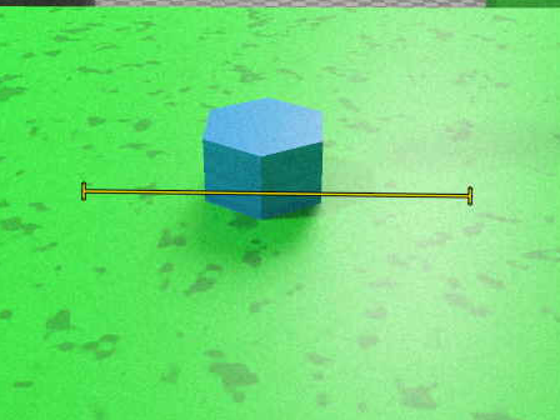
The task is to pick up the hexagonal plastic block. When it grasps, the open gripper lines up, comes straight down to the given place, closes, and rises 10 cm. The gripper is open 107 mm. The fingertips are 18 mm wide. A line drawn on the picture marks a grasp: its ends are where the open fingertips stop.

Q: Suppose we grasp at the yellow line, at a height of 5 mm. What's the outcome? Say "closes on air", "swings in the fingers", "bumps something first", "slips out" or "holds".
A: holds
